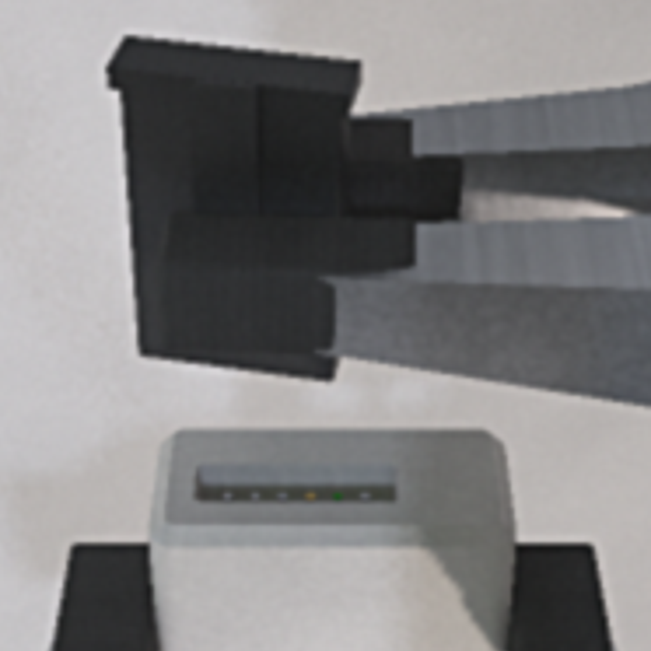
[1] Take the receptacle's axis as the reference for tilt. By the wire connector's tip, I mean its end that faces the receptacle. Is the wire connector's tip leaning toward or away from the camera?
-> It's leaning away from the camera.
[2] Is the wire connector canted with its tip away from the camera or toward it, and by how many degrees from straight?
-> Tip away from the camera, 4°
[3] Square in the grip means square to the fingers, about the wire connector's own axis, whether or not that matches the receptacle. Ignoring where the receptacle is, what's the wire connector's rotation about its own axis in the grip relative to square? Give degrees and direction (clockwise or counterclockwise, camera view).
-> 10° clockwise
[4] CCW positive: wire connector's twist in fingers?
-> -10°
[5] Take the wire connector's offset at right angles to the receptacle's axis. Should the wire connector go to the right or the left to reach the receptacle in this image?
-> The right
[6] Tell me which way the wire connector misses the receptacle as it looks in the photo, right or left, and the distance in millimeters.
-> Left, 4.7 millimeters
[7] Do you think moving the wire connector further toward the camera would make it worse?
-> No
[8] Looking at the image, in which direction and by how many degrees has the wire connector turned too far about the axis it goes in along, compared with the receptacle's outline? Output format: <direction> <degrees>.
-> clockwise 11
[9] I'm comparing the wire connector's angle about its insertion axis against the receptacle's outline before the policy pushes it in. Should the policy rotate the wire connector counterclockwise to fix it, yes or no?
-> Yes.
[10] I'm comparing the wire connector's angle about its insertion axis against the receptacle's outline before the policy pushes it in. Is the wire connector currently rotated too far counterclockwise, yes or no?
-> No.
